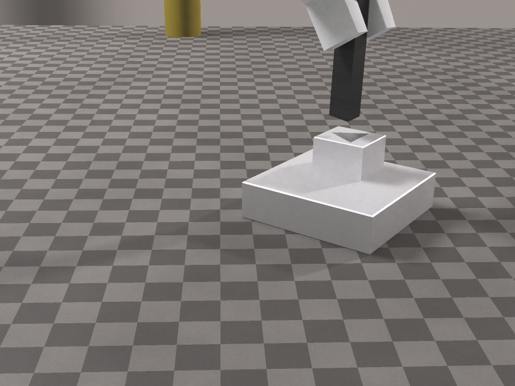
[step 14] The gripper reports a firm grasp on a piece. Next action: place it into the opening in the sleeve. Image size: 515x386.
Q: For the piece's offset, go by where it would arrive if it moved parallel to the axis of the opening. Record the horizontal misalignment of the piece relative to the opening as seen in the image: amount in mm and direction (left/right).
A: 2.8 mm left
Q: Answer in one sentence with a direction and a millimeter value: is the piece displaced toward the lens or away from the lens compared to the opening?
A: It is displaced 3.5 mm away from the lens.
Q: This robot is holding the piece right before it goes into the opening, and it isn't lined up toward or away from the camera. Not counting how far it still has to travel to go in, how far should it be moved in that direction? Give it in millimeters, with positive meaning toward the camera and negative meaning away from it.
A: +3.5 mm
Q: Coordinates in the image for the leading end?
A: (345, 117)
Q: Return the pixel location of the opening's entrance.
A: (350, 136)
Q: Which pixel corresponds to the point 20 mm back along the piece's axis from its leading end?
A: (348, 77)
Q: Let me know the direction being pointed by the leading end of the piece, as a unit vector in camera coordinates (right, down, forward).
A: [-0.04, 0.94, 0.33]
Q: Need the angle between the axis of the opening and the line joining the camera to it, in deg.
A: 73
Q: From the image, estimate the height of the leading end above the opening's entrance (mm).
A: 8.2
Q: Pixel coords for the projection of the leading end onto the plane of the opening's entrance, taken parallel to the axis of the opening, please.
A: (344, 133)
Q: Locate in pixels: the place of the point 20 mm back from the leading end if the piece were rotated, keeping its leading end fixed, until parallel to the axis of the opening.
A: (347, 77)
